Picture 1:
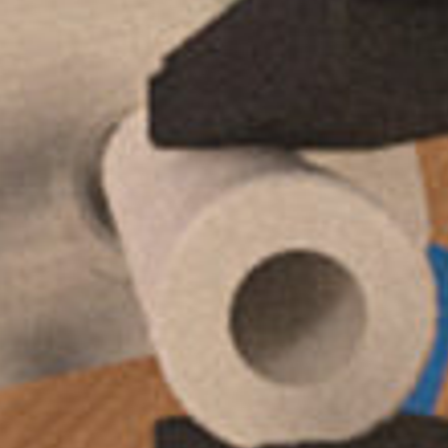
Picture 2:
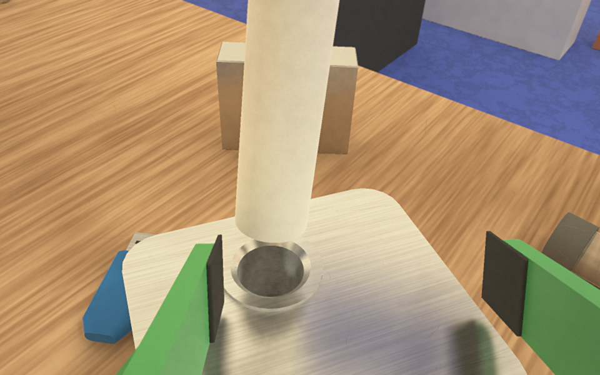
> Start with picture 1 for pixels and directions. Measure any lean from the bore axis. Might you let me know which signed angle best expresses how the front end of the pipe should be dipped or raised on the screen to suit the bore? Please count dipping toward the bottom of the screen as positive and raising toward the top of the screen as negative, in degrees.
+9°

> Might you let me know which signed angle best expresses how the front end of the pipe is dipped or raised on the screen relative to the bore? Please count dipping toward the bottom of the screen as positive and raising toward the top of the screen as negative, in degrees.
-9°

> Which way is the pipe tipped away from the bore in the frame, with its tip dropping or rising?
rising

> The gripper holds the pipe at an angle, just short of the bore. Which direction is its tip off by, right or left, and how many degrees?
Right, 6 degrees

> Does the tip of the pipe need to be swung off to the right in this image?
No.

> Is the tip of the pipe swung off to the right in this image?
Yes.
